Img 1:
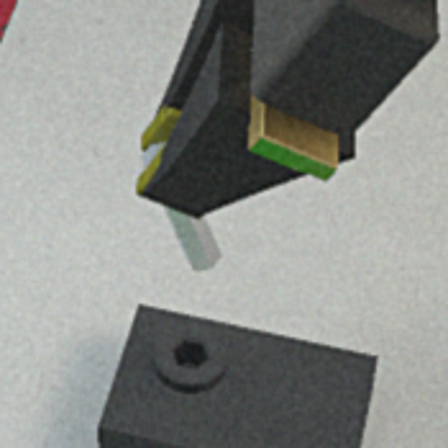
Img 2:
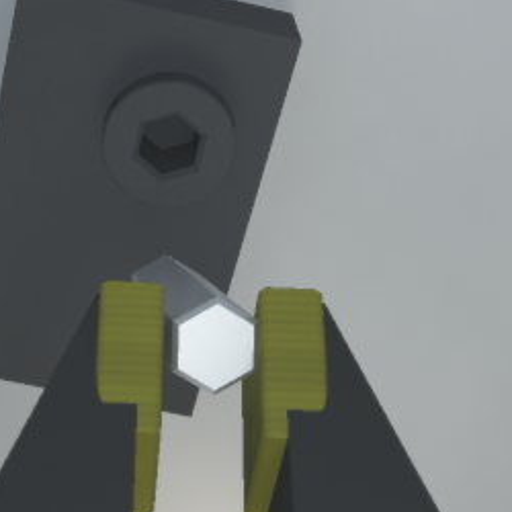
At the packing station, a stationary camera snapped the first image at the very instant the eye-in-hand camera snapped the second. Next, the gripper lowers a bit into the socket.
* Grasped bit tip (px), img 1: (205, 260)
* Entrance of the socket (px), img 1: (190, 352)
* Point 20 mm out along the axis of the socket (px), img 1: (191, 310)
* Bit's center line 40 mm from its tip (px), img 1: (157, 153)
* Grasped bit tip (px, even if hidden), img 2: (164, 291)
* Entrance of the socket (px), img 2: (169, 146)
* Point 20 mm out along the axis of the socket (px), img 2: (169, 196)
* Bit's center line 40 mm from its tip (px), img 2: (215, 346)
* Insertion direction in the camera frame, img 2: [0.01, -0.48, 0.88]
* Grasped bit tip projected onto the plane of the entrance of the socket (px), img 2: (164, 165)
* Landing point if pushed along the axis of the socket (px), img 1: (201, 355)

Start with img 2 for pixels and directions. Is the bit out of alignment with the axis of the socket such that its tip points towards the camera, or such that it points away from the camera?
Away

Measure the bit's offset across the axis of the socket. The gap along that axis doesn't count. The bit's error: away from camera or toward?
Away from the camera.

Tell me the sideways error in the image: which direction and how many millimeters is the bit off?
Left, 1 mm

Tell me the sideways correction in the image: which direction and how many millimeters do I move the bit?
Right, 1 mm

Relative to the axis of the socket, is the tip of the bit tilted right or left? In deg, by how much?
Left, 7.4 deg

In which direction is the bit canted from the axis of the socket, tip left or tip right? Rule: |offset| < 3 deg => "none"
Left

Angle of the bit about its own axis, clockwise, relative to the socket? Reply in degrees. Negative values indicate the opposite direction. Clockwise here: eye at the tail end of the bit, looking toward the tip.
-10.5

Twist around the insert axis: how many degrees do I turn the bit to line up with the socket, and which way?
10.5°, clockwise
